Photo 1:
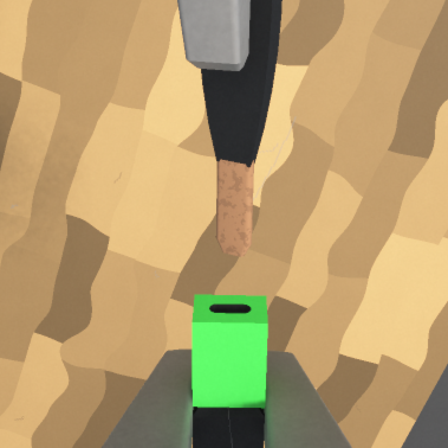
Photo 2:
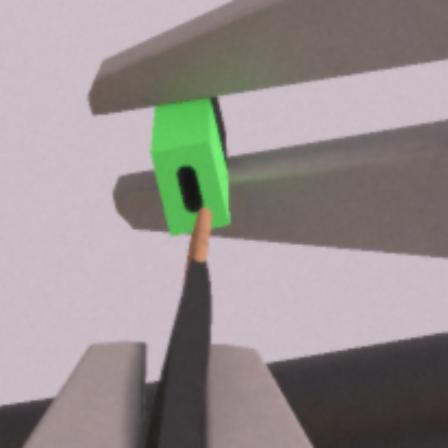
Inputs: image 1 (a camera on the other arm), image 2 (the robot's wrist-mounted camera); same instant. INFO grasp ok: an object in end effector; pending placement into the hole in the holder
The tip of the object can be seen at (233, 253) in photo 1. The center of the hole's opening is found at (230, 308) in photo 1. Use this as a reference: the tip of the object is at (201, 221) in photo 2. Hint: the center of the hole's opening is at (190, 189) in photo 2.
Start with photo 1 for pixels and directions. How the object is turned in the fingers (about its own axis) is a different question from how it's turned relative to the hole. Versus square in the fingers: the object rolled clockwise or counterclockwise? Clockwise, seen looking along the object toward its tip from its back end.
Clockwise
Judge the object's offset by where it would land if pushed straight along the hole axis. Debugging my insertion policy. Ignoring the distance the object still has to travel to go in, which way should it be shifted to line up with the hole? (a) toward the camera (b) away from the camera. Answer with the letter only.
b
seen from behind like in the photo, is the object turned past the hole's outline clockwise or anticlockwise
clockwise
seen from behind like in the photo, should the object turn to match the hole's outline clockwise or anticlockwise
anticlockwise
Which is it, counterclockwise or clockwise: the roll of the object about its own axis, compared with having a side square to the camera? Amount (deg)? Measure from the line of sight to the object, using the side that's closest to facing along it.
Clockwise, 26 degrees
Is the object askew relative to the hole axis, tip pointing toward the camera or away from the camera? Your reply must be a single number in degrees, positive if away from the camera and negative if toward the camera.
-3
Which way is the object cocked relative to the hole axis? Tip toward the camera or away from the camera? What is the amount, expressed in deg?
Toward, 3 degrees
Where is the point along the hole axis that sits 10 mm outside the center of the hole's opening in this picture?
(231, 232)
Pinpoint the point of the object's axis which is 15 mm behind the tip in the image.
(236, 125)
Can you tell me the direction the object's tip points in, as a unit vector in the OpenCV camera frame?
[-0.02, 0.96, 0.29]
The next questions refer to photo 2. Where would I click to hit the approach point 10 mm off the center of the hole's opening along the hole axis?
(188, 237)
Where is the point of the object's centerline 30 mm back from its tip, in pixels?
(174, 418)
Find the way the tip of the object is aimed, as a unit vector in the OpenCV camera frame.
[0.06, -0.24, 0.97]
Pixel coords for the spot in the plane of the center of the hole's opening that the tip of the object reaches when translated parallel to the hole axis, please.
(202, 184)
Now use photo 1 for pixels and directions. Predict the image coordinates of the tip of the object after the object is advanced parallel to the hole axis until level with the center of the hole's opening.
(232, 314)
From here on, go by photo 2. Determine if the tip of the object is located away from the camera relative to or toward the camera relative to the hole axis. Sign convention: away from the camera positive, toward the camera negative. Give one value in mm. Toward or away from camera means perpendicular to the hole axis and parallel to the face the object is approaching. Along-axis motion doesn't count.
-1
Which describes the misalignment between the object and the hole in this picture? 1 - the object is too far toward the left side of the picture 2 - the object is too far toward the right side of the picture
2
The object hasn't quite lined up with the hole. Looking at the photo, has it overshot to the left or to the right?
It has overshot to the right.
